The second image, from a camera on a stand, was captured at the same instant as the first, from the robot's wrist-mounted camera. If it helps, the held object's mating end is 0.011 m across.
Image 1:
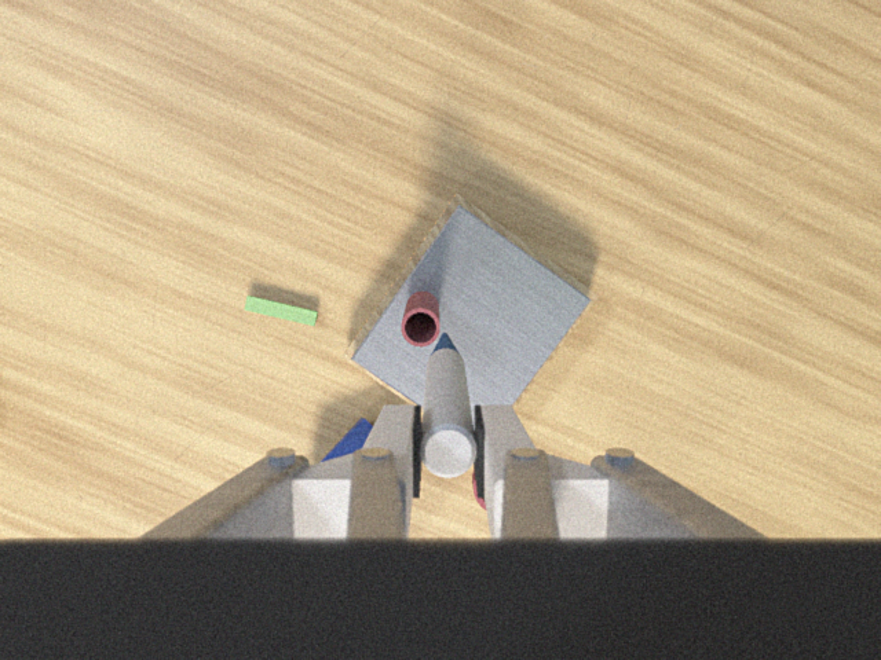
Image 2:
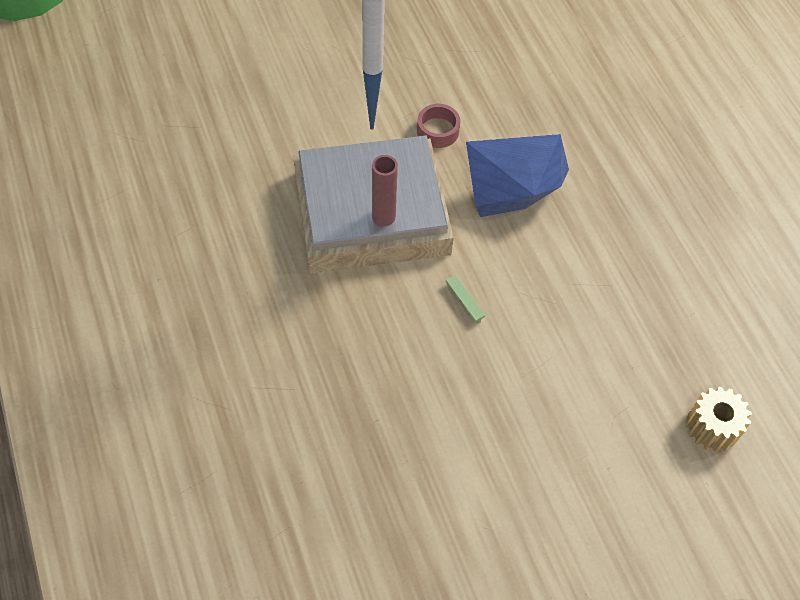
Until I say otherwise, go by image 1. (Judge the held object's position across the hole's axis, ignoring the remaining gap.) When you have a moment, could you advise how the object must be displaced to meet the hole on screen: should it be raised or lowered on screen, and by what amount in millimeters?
Lowered, 2.1 mm
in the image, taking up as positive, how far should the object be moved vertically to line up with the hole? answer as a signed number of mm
-2.1 mm
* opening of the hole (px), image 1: (420, 327)
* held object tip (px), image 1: (444, 335)
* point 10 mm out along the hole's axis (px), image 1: (420, 332)
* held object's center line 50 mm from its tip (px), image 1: (445, 365)
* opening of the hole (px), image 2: (384, 165)
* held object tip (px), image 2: (371, 128)
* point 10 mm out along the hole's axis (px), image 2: (385, 154)
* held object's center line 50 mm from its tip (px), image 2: (372, 69)
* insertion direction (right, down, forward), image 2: [-0.03, 0.50, 0.87]
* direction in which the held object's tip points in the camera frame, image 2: [-0.03, 0.49, 0.87]
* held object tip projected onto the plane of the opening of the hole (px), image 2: (371, 158)
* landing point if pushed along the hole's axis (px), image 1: (443, 322)
